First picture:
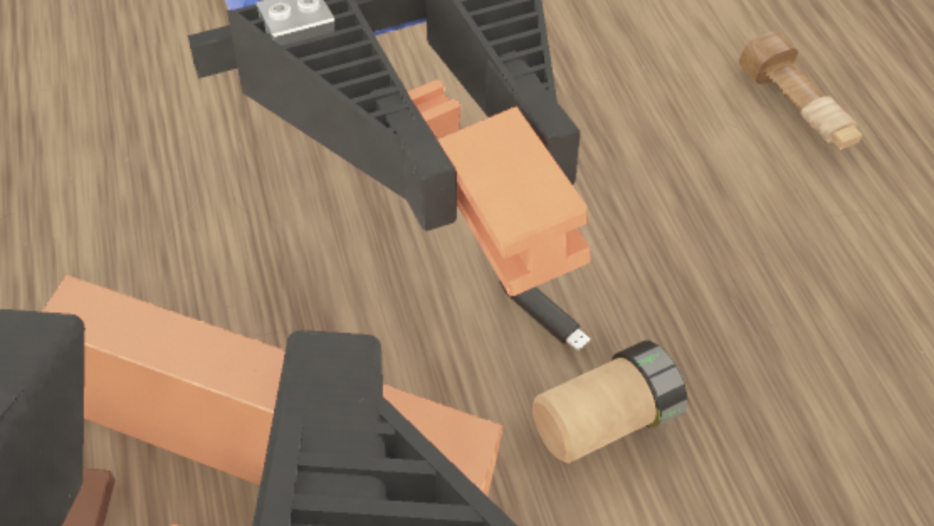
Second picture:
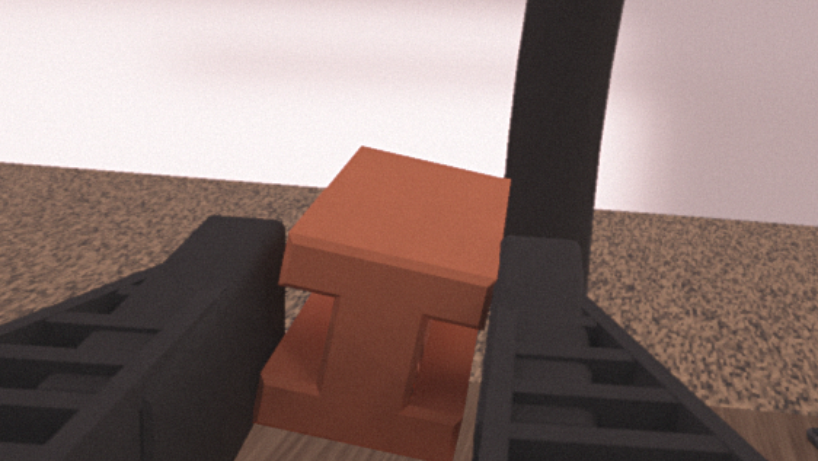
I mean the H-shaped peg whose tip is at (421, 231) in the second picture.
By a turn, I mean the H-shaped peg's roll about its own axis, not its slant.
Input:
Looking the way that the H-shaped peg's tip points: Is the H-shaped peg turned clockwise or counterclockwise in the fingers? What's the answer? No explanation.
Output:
Clockwise

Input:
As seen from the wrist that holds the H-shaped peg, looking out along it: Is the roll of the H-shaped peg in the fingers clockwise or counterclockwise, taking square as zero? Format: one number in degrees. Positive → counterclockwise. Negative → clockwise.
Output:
-9
